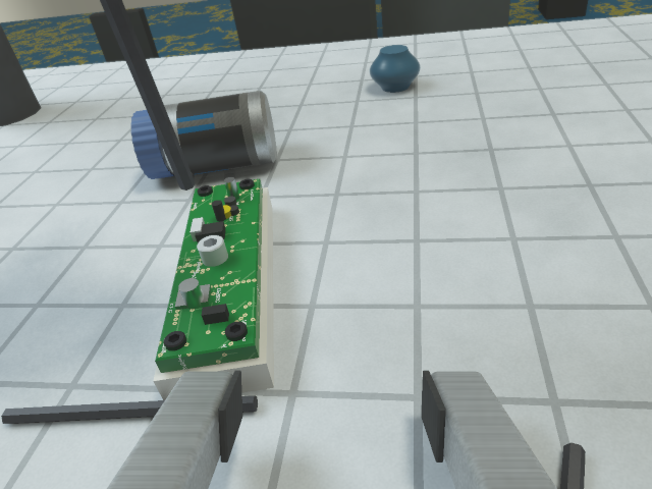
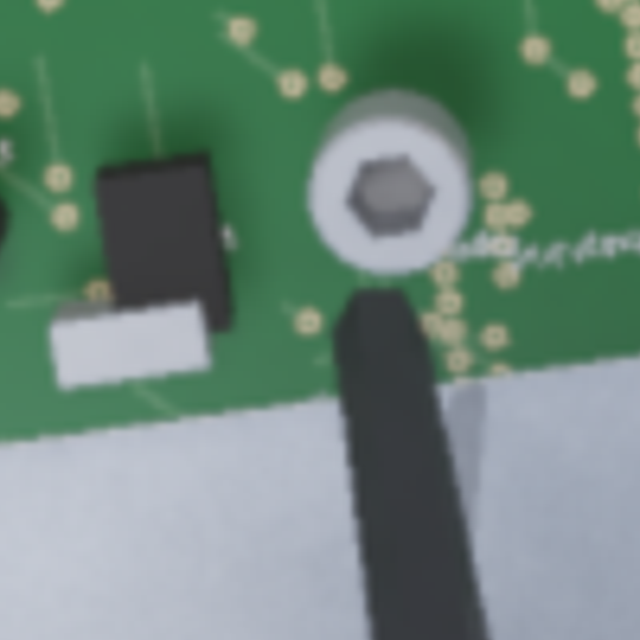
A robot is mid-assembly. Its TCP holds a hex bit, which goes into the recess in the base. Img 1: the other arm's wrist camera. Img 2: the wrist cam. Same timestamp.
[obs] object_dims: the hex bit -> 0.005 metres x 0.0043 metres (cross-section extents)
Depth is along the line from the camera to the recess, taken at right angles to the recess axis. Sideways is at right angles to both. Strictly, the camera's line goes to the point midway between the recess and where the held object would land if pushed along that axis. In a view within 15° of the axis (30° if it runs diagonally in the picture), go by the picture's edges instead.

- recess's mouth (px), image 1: [210, 242]
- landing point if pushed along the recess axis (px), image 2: [391, 213]

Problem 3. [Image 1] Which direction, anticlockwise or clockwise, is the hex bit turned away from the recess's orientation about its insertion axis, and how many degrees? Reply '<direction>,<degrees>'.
clockwise,8

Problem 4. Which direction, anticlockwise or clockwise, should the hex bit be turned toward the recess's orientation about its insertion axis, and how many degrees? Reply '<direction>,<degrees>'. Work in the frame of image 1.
anticlockwise,8
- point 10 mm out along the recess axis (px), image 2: [384, 243]
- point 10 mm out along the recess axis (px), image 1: [202, 218]
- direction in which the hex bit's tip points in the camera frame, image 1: [0.15, 0.73, 0.67]

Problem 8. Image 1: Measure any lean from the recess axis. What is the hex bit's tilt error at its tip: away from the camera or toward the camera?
The tip is off by 4° away from the camera.

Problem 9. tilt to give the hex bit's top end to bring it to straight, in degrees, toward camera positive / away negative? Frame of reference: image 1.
-4°
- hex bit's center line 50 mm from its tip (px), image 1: [122, 27]
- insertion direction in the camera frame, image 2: [0.00, -0.16, 0.99]
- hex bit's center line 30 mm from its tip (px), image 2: [413, 539]
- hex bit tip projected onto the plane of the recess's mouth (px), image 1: [207, 242]
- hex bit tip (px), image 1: [188, 186]
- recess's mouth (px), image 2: [390, 196]
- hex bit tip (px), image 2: [378, 327]
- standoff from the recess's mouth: 23 mm

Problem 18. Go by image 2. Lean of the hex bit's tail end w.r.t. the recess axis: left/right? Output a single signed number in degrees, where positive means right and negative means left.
5

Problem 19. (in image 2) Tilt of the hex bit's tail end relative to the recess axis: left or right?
right
